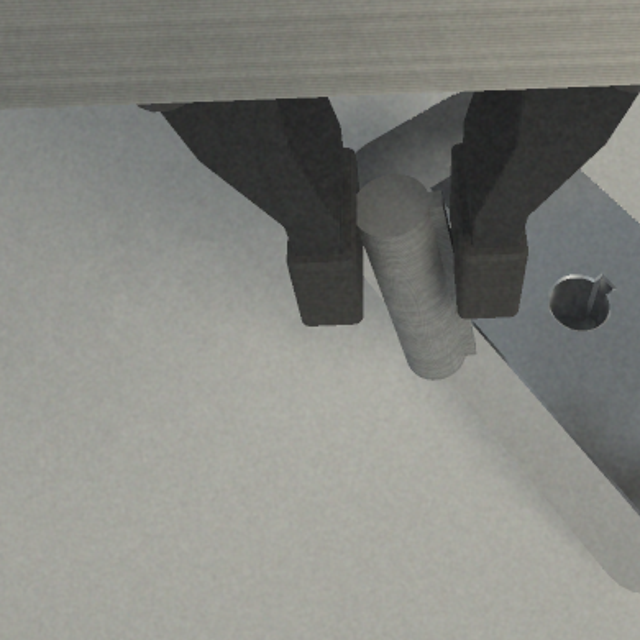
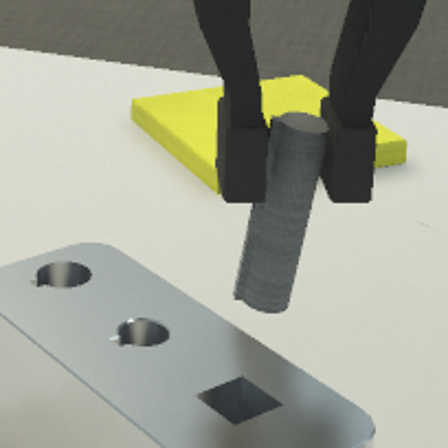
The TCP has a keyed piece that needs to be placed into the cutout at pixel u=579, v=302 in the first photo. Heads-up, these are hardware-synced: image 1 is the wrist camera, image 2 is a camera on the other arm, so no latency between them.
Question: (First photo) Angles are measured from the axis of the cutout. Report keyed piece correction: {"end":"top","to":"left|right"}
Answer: {"end":"top","to":"right"}
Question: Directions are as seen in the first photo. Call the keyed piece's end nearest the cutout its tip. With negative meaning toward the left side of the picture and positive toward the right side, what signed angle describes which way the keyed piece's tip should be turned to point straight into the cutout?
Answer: -8°
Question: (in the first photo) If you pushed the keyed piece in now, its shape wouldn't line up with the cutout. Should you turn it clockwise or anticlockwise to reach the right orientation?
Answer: Turn it anticlockwise.
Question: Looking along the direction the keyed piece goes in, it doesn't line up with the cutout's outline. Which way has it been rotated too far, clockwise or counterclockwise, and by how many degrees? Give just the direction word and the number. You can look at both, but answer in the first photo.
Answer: clockwise 34
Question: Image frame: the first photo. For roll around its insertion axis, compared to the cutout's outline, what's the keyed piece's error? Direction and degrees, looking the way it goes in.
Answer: Clockwise 34°
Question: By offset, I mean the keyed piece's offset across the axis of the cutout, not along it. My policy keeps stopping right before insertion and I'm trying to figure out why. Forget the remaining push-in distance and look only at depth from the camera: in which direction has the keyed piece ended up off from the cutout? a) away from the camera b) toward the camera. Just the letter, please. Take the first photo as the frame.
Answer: b
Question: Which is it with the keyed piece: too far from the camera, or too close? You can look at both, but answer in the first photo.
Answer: Too close to the camera, 14.9 mm.
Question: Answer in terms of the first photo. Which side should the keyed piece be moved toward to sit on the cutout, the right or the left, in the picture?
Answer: right
